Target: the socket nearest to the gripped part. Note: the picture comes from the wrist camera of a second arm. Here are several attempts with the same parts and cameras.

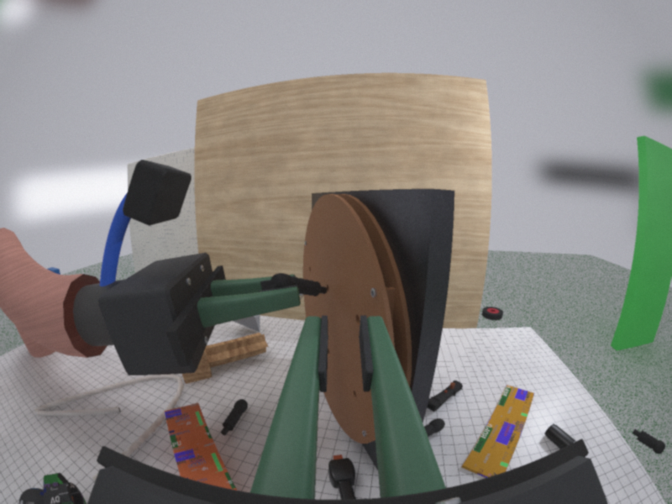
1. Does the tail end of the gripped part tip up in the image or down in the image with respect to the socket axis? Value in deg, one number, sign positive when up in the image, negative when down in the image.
11.7
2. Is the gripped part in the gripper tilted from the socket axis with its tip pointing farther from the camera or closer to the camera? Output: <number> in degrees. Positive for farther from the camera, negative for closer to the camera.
30.8
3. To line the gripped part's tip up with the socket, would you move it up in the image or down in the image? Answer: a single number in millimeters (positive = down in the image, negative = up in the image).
-1.3
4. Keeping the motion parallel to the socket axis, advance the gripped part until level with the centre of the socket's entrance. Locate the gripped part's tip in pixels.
[329, 289]
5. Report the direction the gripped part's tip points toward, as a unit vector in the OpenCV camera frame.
[0.67, 0.22, 0.71]

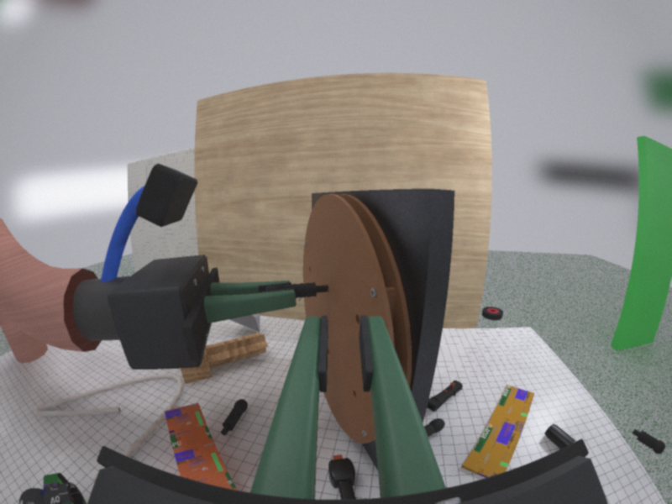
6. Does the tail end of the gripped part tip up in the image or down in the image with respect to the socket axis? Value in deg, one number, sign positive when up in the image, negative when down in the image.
1.4
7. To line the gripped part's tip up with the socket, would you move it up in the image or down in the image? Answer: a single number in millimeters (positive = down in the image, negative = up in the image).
0.1
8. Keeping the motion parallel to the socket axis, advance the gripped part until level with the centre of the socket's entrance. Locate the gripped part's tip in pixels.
[327, 288]
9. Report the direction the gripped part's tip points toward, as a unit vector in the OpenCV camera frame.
[0.94, -0.04, 0.35]

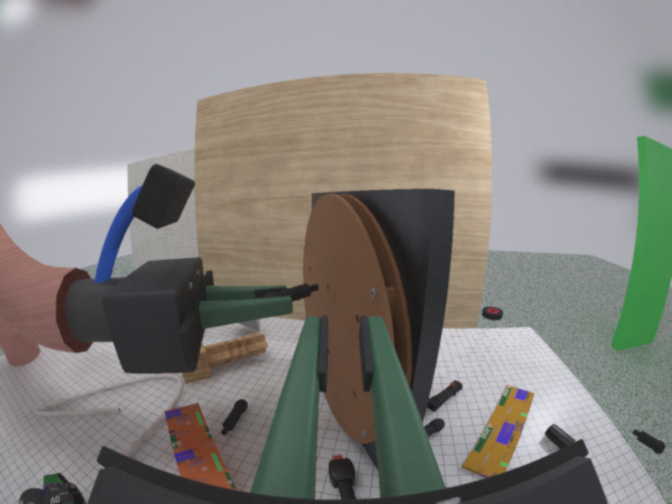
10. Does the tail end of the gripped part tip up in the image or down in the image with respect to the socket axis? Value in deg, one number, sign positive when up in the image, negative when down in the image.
-9.7
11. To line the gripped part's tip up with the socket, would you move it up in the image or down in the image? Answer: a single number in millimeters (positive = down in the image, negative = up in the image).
2.2
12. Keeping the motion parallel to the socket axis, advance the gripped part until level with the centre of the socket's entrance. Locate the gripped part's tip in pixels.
[324, 286]
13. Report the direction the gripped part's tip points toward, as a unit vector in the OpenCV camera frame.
[0.78, -0.18, 0.60]

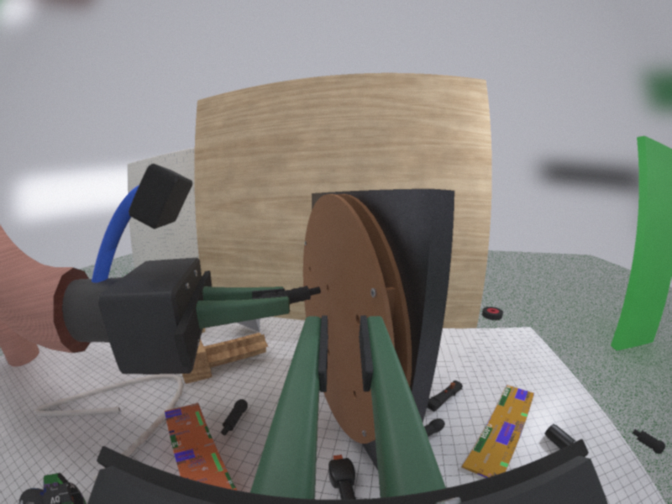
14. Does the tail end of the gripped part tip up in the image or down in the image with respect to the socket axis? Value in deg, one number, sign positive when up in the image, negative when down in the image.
-6.8
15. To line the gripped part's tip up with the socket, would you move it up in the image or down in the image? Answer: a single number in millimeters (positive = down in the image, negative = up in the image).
-0.5
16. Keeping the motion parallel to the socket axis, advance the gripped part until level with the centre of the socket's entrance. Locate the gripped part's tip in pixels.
[328, 289]
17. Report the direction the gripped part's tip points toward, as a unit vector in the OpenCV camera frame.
[0.91, -0.17, 0.37]

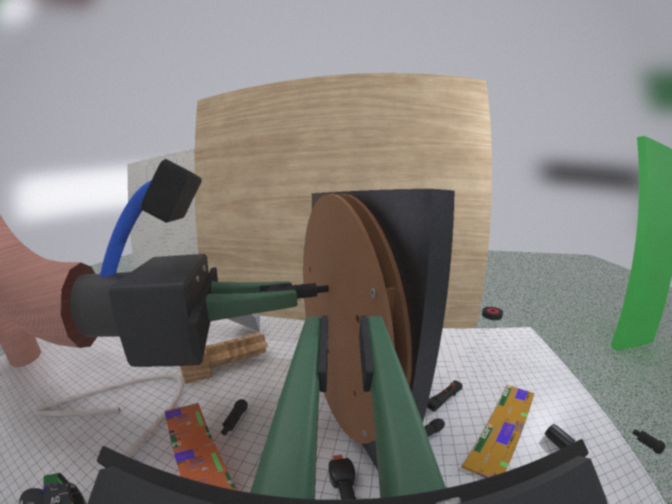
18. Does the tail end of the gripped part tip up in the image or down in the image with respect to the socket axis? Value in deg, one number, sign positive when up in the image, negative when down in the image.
-0.2
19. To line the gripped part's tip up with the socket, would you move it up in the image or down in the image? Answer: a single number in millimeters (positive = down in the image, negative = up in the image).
0.0
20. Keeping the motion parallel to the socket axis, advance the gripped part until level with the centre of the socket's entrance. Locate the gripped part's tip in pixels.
[327, 288]
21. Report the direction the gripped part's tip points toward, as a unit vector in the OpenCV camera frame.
[0.95, -0.07, 0.30]

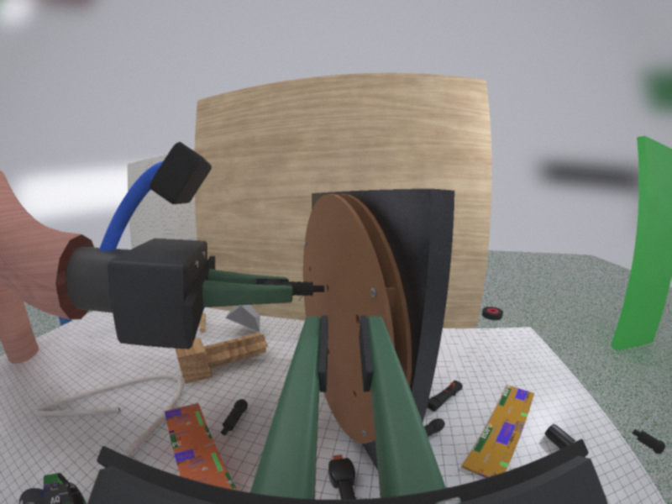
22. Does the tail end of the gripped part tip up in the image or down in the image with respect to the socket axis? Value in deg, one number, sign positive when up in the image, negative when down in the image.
6.4
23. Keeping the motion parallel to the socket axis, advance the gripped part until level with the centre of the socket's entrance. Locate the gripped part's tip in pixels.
[327, 288]
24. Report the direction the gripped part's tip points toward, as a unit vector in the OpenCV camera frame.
[0.96, 0.04, 0.27]

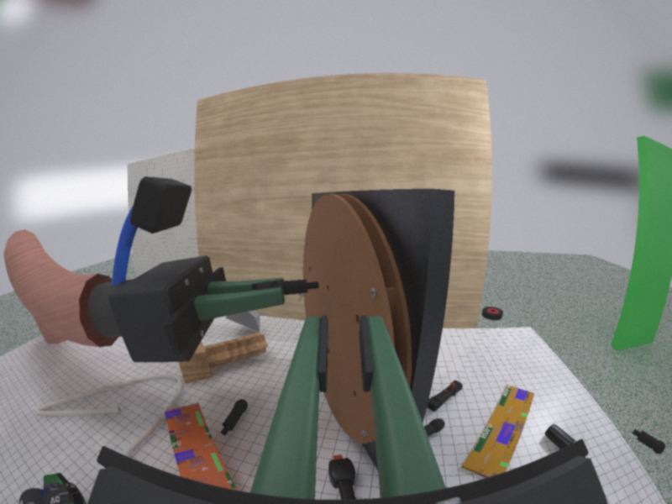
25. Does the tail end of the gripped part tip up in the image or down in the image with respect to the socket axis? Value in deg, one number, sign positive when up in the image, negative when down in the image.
0.3
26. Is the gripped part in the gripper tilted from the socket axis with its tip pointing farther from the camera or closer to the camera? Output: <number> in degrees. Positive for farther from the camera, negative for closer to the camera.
-1.0
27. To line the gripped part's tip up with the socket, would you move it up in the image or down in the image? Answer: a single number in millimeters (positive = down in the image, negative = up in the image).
3.8
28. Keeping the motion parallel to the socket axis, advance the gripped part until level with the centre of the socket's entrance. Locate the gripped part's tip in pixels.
[326, 284]
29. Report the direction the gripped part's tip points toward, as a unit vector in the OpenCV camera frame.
[0.95, -0.06, 0.30]

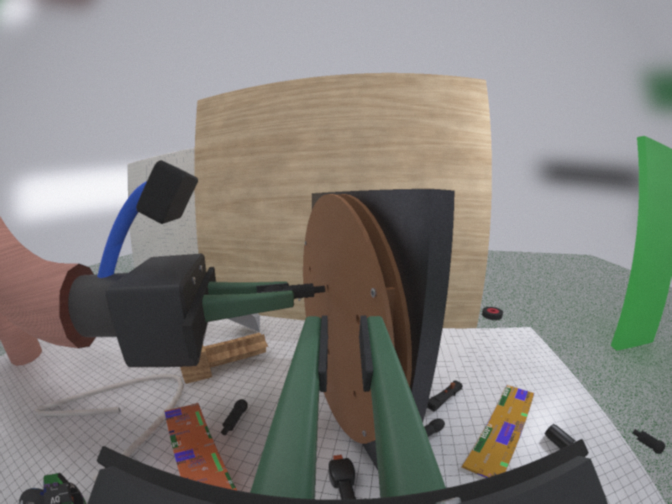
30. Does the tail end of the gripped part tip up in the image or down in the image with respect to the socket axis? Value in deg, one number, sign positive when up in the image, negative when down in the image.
0.0
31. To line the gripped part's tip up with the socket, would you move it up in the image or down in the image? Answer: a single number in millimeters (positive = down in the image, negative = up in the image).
0.0
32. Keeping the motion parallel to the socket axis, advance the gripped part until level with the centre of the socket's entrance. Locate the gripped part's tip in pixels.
[327, 288]
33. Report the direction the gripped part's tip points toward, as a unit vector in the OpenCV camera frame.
[0.95, -0.07, 0.31]
